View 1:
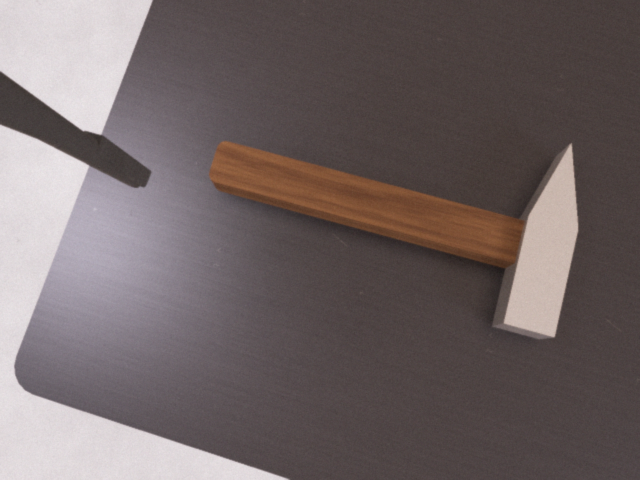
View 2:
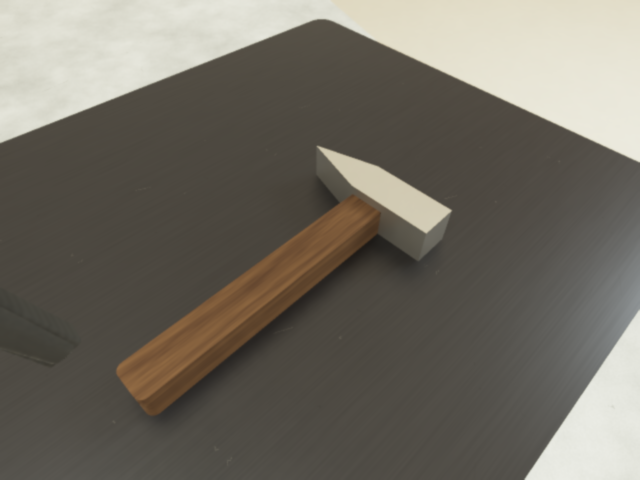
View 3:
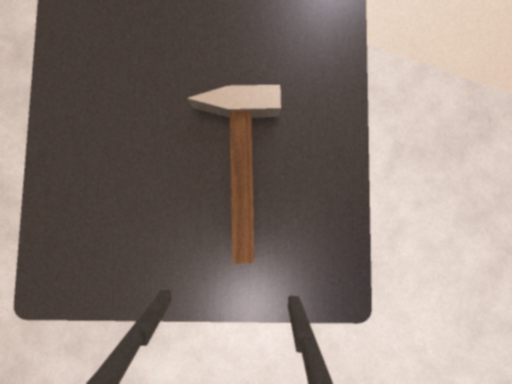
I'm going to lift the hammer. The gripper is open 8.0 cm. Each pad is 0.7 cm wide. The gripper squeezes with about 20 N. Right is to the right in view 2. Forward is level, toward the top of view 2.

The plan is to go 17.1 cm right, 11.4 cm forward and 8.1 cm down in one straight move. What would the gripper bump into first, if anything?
Nothing
